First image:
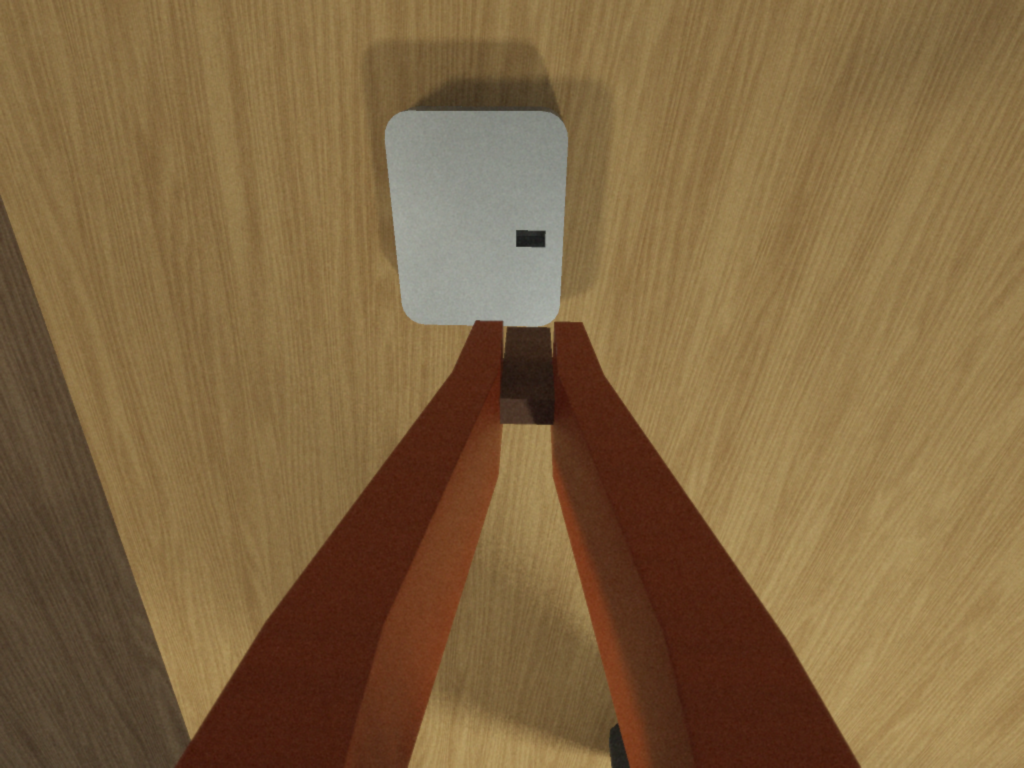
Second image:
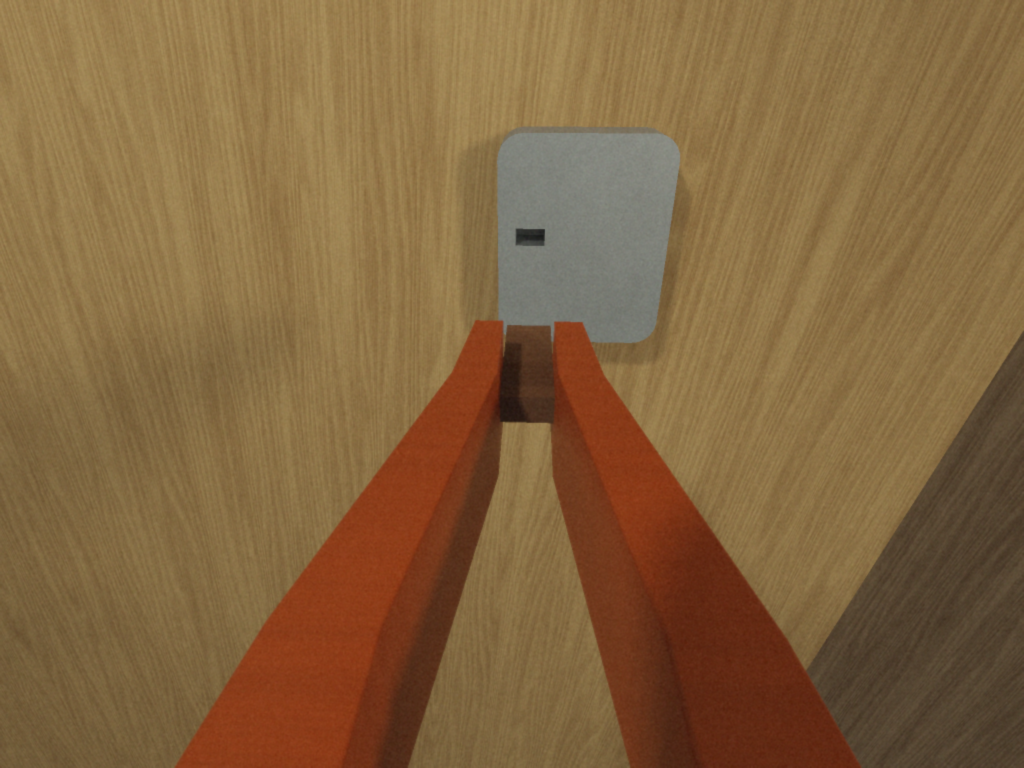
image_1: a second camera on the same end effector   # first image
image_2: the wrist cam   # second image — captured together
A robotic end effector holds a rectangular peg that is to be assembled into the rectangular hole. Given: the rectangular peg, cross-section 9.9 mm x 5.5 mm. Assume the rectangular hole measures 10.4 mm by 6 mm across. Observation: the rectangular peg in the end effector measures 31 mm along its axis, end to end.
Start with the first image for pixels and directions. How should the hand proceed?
It's lined up and straight, so guide it straight in.
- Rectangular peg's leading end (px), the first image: [528, 337]
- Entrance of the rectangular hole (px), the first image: [530, 238]
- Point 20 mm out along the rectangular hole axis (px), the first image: [530, 256]
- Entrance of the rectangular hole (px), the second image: [530, 237]
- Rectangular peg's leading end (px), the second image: [528, 336]
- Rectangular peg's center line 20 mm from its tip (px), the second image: [527, 380]
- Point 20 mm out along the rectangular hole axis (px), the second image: [529, 255]
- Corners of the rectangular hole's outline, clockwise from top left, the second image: [515, 228], [545, 228], [544, 246], [515, 245]
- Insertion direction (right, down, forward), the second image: [0.04, -0.51, 0.86]
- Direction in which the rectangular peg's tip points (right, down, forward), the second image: [0.04, -0.51, 0.86]
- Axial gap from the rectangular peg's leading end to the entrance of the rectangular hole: 79.7 mm
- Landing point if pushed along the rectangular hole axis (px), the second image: [530, 237]
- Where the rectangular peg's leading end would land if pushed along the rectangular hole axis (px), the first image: [530, 238]
